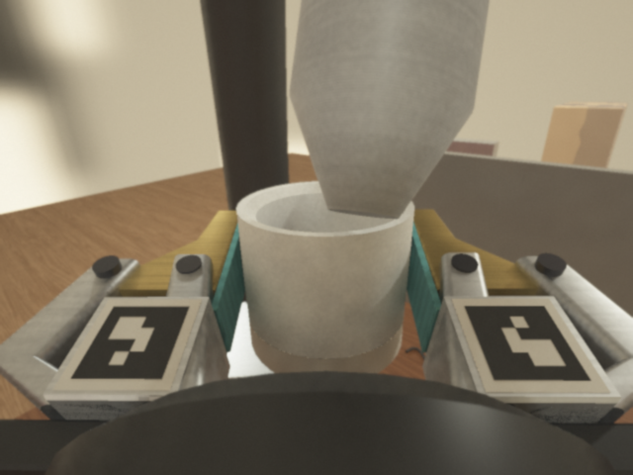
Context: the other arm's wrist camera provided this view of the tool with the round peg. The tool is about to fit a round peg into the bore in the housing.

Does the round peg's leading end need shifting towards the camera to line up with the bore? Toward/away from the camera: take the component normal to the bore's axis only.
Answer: No
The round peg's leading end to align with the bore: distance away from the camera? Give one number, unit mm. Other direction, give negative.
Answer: +19.5
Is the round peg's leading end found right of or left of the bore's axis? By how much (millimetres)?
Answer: Right, 6.7 mm
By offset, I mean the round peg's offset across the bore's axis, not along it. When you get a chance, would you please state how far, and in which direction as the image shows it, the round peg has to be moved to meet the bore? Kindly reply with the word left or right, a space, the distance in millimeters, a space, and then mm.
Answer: left 6.7 mm
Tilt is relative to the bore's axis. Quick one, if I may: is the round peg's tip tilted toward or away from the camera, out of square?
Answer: Toward
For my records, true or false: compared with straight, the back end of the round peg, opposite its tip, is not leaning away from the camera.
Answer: False
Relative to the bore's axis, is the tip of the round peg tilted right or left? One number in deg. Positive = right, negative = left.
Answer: -7
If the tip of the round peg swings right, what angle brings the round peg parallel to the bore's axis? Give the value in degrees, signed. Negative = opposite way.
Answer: +7
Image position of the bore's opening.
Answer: (324, 202)
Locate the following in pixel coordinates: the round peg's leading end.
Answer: (362, 214)
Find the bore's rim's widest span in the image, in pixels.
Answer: 140 px
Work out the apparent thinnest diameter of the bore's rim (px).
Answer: 43 px
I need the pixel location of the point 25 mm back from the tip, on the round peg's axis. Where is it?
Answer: (385, 49)
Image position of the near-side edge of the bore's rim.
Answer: (321, 228)
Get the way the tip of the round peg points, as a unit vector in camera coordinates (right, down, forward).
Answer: [-0.13, 0.99, 0.02]
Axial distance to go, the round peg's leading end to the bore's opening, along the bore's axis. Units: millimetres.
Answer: 4.3 mm
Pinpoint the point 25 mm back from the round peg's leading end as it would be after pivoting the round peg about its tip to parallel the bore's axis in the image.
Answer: (370, 24)
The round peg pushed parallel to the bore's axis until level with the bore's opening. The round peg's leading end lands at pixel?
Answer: (361, 240)
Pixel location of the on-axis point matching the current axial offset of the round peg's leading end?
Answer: (324, 182)
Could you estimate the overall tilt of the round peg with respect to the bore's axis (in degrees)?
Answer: 23°
